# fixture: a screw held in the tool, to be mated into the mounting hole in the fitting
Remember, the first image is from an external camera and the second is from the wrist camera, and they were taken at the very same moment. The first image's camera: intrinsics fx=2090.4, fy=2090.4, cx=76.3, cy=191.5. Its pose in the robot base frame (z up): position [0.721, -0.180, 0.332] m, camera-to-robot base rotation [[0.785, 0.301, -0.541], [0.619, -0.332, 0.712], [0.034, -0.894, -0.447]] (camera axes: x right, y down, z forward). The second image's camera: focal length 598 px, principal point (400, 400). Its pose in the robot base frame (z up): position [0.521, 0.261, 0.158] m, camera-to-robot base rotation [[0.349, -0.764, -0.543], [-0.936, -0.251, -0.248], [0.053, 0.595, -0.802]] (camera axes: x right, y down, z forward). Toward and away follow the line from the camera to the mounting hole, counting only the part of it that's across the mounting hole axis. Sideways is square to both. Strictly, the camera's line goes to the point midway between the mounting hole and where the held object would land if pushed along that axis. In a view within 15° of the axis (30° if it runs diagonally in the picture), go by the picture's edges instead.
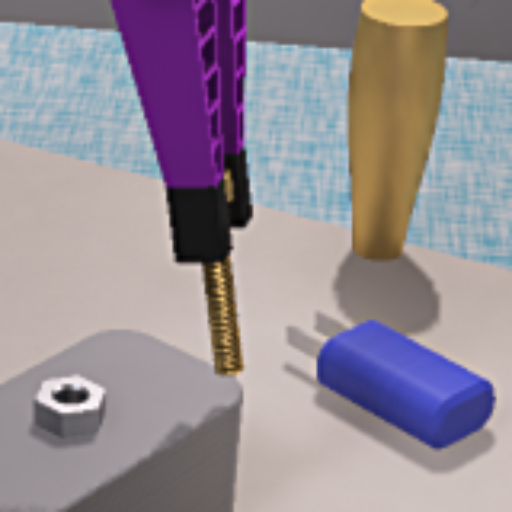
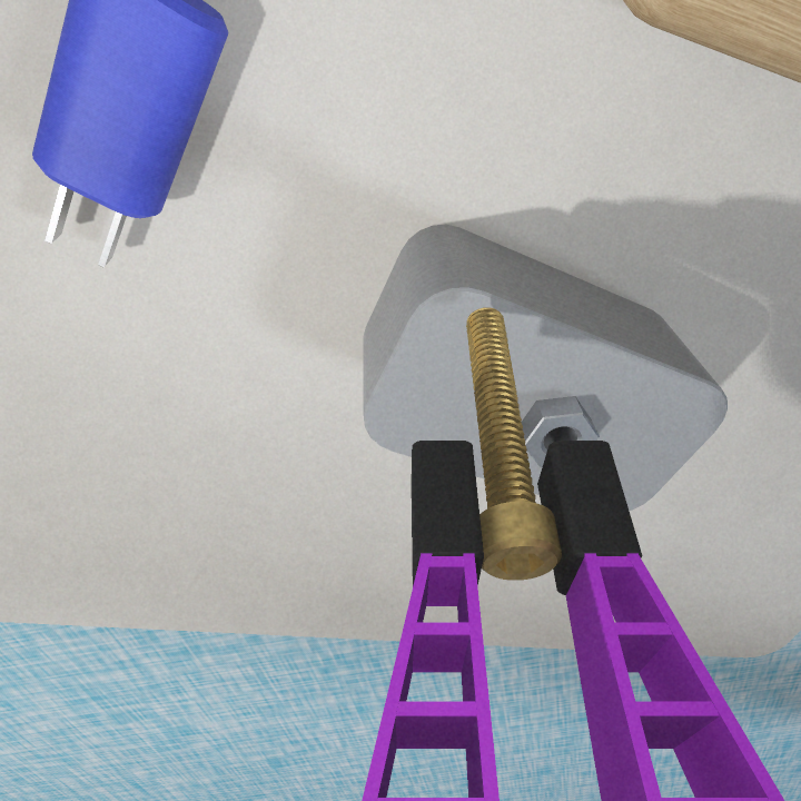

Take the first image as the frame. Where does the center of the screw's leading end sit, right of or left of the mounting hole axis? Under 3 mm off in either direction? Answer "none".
Right
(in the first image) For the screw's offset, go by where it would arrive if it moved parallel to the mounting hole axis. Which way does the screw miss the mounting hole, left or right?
right
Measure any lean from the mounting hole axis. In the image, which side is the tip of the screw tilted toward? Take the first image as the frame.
Right
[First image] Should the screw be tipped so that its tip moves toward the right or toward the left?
Its tip should move toward the left.
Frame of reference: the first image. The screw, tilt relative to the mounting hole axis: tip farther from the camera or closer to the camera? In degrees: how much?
5.7 degrees closer
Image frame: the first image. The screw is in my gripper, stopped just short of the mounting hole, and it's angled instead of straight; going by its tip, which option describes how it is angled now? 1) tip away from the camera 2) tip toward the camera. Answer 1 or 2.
2
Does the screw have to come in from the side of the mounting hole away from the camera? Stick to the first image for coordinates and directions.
Yes
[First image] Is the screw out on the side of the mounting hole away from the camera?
Yes
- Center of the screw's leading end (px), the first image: (229, 370)
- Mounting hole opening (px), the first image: (70, 394)
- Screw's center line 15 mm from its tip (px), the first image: (223, 318)
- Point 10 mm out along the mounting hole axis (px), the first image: (71, 360)
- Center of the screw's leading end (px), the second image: (484, 321)
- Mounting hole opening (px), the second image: (561, 442)
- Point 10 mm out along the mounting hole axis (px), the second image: (572, 469)
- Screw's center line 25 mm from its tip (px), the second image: (497, 410)
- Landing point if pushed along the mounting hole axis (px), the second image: (483, 316)
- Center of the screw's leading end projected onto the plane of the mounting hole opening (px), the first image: (229, 377)
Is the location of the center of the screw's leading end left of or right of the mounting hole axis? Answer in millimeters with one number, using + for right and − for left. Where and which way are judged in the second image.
-6
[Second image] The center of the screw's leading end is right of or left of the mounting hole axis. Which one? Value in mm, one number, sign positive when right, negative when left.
-6
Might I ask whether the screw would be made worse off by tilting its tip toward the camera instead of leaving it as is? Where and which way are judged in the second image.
Yes
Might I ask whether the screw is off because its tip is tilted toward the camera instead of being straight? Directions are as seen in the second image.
Yes
